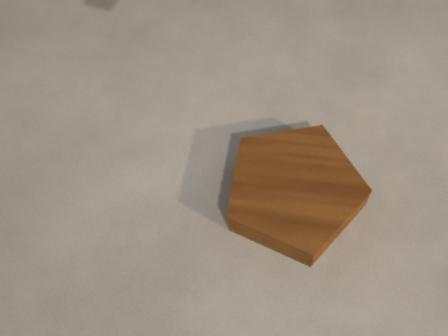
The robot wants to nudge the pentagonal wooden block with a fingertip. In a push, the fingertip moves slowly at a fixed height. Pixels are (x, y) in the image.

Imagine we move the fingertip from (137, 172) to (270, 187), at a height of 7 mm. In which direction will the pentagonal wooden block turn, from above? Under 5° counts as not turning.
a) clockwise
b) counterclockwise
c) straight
c

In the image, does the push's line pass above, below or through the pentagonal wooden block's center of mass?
Through it
